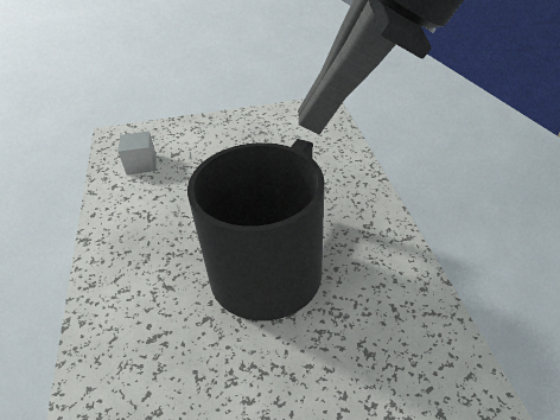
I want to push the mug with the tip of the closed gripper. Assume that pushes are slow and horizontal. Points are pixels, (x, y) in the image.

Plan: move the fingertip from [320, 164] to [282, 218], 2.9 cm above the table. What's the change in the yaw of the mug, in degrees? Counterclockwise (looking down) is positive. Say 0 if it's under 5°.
0
